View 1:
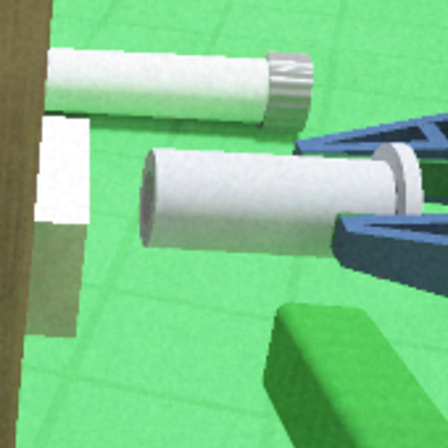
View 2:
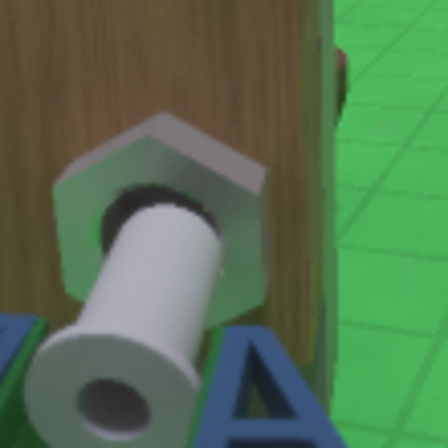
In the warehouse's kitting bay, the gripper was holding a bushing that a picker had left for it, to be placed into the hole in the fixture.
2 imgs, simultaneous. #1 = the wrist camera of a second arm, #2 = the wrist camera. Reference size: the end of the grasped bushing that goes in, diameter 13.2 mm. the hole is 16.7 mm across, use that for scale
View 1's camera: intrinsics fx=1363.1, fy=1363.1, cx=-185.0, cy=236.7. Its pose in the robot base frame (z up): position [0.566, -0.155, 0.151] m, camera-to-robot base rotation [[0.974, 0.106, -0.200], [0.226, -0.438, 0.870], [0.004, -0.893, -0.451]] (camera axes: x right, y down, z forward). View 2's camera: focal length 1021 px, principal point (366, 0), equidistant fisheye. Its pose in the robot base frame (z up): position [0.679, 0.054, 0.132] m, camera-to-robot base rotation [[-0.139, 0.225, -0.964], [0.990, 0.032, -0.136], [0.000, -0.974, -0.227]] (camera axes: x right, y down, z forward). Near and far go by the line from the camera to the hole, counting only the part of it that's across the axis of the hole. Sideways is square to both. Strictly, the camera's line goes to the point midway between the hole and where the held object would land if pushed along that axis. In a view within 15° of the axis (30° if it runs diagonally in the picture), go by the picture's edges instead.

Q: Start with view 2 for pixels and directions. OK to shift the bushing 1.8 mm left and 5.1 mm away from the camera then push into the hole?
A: No. Swing the bushing's tail end 2° left, pivoting on its tip. Then make that move, and guide it straight in.
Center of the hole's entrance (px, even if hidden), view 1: (76, 232)
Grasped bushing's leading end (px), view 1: (147, 198)
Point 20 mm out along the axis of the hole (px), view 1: (232, 241)
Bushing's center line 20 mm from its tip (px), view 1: (301, 206)
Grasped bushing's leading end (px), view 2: (169, 253)
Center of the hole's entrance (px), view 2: (157, 246)
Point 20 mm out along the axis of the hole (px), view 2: (119, 323)
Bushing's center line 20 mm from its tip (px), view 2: (136, 342)
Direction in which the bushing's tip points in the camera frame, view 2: [0.00, -0.24, 0.97]
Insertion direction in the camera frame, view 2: [0.04, -0.23, 0.97]
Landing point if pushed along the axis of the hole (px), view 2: (184, 222)
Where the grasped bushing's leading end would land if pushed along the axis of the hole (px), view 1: (77, 194)

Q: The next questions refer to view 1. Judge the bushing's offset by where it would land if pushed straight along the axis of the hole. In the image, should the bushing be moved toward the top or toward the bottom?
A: Bottom

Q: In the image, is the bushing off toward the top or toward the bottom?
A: Top

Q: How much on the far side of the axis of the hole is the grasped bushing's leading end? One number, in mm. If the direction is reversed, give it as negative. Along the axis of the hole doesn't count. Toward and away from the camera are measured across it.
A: +1.9
